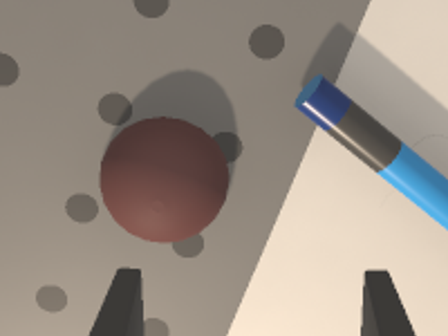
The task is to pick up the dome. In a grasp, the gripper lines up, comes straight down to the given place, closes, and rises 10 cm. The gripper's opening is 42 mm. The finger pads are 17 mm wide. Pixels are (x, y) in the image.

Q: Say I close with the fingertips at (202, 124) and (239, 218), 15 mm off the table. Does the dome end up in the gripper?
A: No
